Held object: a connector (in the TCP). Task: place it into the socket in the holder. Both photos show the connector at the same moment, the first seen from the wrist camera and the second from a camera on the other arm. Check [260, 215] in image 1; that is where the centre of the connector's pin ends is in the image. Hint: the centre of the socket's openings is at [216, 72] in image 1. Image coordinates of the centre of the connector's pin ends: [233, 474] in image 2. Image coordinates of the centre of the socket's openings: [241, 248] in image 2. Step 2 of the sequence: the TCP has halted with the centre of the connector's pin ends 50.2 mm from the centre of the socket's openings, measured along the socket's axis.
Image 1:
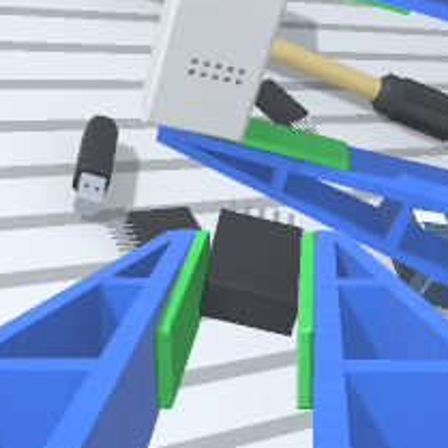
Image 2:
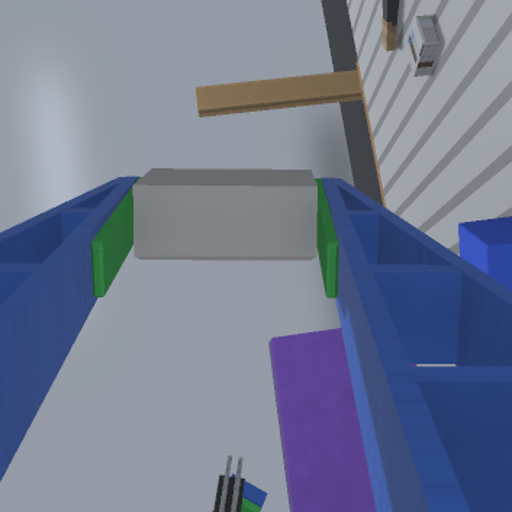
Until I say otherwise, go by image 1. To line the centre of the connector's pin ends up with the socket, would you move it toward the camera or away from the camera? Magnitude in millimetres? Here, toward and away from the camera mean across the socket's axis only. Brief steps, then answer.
Image 1: leading end at [260, 215], socket at [216, 72]
Image 2: leading end at [233, 474], socket at [241, 248]
Let g be the gap along the axis, d the offset away from image 1's camera, and s the offset to the right in image 1
s ≈ 5.2 mm
In image 1 it looks 24.4 mm out along the axis: 0.48 g + 0.88 d - 0.02 s = 24.4
In image 2 it looks 49.8 mm out along the axis: 0.96 g + 0.1 d + 0.25 s = 49.8
Solving: g = 50.5 mm, d = 0.3 mm
So: Toward, 0.3 mm
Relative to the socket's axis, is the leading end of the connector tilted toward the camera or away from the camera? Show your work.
If it were straight, the connector would be seen about 37° from end-on
It's seen about 26° from end-on
Its back end leans 37 - 26 = 11° toward the camera, so its leading end points away from the camera
So: Away
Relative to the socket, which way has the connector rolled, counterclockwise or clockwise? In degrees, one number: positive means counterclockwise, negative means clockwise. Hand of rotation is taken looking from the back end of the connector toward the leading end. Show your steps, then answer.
Across its leading end, its midline runs from [228, 207] to [292, 223]
Matched to the socket, that would run from [228, 206] to [291, 224]
So it's rolled about 2° counterclockwise
So: 2
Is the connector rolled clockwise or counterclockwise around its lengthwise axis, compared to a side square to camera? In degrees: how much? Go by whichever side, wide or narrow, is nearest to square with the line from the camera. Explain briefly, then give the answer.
Across its leading end, its midline runs from [228, 207] to [292, 223]
Square to the camera, that would run from [227, 211] to [292, 219]
So it's rolled about 8° clockwise
So: Clockwise, 8 degrees
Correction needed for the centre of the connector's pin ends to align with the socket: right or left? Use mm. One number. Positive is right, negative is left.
-5.2
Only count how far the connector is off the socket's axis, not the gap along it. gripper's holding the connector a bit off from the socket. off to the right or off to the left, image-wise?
to the right
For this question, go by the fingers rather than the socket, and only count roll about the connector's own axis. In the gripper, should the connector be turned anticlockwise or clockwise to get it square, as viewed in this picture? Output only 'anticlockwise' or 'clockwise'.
anticlockwise
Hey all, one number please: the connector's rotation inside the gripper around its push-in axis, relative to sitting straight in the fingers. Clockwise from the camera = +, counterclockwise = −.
15°
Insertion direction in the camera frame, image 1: [-0.12, -0.56, 0.82]
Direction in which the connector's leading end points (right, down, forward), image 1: [0.00, -0.40, 0.92]
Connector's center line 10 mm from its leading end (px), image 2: [227, 509]
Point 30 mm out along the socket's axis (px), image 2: [241, 377]
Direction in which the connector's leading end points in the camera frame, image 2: [0.16, -0.95, -0.28]
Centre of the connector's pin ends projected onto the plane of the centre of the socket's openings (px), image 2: [233, 255]
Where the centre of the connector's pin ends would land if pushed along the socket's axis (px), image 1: [242, 71]
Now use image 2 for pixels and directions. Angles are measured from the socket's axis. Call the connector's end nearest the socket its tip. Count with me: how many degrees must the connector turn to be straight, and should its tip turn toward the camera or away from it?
10 degrees, away from the camera.
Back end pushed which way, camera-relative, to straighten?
Toward the camera.
